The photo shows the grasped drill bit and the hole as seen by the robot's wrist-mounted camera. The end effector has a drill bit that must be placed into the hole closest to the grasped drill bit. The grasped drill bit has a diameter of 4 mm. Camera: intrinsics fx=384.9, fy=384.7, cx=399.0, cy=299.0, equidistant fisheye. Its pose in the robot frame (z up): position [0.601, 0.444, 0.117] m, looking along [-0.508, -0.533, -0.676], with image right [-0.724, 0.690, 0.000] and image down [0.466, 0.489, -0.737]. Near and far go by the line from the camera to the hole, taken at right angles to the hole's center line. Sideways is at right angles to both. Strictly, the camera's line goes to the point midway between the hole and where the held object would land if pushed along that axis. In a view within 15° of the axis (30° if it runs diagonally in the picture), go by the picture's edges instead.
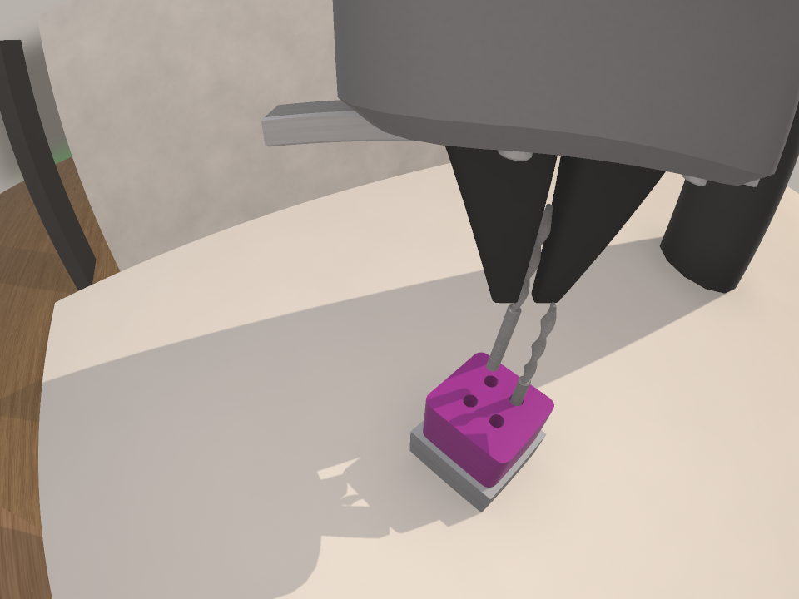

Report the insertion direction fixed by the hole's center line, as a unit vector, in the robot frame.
[0.00, 0.00, -1.00]

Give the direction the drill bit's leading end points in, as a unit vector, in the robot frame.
[0.09, -0.04, -1.00]

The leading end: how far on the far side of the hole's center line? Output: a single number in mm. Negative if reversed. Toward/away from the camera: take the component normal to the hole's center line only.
-2.2

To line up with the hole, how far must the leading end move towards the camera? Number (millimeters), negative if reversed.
-2.2

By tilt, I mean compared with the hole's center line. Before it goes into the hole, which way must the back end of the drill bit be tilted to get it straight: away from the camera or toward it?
The back end must be tilted 4° toward the camera.

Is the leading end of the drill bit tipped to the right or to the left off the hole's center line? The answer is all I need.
left

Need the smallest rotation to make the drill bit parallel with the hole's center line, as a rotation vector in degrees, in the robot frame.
[2, 5, 0]

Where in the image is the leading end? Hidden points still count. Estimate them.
(491, 367)

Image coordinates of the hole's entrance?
(491, 381)

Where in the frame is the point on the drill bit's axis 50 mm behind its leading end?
(541, 232)

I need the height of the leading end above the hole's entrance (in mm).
10.0 mm

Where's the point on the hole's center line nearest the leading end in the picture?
(496, 363)

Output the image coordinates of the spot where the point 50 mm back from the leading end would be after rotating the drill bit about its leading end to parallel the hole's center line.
(526, 235)
